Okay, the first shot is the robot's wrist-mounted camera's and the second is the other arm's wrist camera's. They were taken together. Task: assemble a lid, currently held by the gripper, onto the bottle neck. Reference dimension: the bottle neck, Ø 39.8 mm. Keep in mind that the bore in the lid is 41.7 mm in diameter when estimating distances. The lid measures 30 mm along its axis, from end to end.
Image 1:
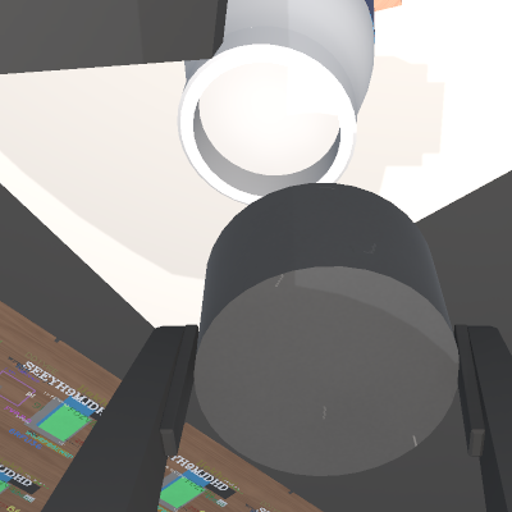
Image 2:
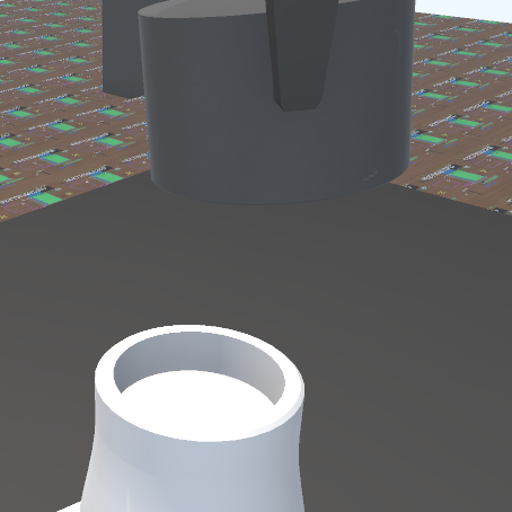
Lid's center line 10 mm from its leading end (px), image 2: [273, 112]
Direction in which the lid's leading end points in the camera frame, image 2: [0.13, 0.92, 0.37]
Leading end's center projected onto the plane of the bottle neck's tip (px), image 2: [259, 339]
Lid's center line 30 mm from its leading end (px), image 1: [328, 379]
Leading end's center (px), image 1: [320, 287]

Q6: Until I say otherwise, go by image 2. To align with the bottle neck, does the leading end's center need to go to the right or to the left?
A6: Left

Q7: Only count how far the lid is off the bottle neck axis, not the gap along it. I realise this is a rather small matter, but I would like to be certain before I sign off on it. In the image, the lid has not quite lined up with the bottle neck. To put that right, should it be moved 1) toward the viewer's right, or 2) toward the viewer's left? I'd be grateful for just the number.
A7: 2
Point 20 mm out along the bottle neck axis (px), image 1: [259, 180]
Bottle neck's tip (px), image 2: [197, 374]

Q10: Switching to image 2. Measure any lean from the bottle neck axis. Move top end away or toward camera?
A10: toward

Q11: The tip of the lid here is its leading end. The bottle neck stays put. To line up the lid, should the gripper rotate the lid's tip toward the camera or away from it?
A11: Rotate the tip 3° away from the camera.
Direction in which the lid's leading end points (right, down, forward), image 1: [-0.07, -0.60, 0.80]

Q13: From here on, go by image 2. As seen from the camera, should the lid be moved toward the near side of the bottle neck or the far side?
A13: near

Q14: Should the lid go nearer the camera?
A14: Yes

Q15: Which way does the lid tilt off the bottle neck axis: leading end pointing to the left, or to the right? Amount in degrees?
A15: Right, 6 degrees

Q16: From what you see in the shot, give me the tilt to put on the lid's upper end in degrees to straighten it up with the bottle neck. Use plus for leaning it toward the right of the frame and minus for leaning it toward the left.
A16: 6°
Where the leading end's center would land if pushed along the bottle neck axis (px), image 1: [326, 188]
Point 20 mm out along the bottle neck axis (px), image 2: [202, 282]
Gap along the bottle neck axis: 37.6 mm
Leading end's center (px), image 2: [275, 166]
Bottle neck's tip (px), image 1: [267, 133]

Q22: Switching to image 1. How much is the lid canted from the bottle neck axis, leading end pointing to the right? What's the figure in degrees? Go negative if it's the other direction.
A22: -4

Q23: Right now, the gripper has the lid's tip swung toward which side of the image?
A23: Left
